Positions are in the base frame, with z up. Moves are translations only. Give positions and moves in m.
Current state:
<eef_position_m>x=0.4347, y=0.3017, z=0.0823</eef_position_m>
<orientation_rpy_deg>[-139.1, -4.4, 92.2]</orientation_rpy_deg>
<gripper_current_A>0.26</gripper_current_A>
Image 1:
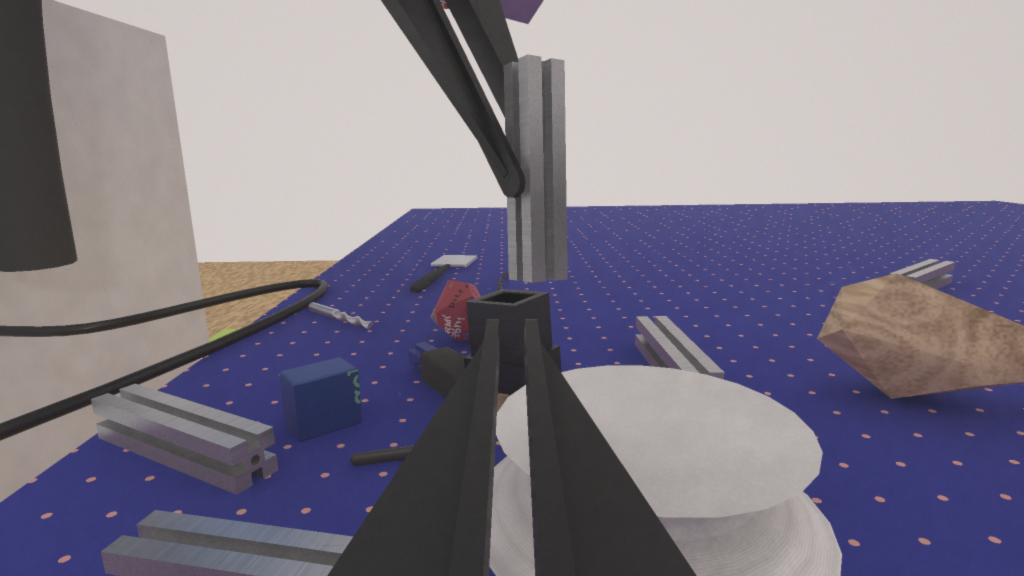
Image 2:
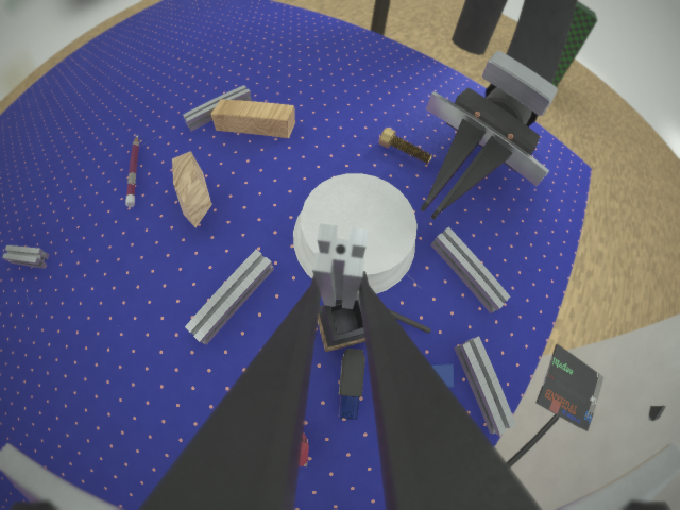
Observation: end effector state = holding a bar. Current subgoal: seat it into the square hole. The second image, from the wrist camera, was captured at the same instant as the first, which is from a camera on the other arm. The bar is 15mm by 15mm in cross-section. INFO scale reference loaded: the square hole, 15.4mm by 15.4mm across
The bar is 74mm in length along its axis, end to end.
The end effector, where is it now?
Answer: x=0.4347, y=0.3017, z=0.0823
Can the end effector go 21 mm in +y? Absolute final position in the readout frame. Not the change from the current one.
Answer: x=0.4347, y=0.3227, z=0.0823
